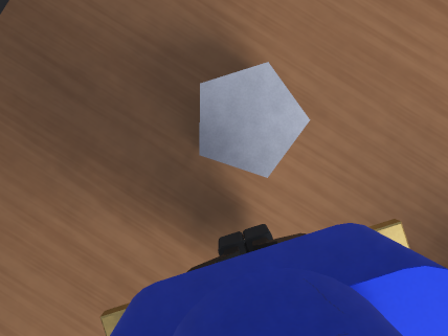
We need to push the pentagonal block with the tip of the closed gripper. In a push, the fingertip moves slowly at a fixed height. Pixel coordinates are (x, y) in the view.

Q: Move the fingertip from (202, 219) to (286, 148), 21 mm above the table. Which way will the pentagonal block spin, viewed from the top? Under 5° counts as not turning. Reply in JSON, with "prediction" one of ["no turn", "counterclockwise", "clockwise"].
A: {"prediction": "counterclockwise"}
